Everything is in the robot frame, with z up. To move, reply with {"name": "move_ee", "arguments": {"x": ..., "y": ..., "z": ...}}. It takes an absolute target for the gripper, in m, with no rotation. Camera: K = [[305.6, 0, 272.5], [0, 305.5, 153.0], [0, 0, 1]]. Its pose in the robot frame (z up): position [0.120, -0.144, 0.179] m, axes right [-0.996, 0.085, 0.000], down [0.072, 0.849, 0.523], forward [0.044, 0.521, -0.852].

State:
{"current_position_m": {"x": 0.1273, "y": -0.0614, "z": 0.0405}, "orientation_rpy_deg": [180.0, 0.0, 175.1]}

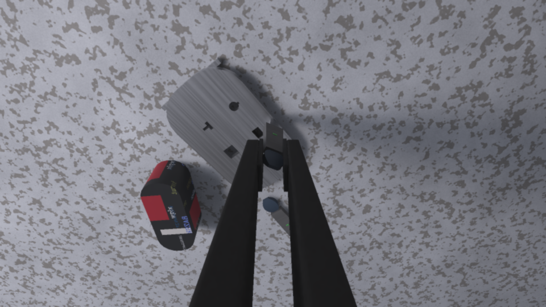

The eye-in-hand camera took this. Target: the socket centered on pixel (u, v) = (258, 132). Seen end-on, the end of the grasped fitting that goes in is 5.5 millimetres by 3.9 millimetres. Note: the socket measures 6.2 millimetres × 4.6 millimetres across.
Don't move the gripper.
{"name": "move_ee", "arguments": {"x": 0.1273, "y": -0.0614, "z": 0.0405}}
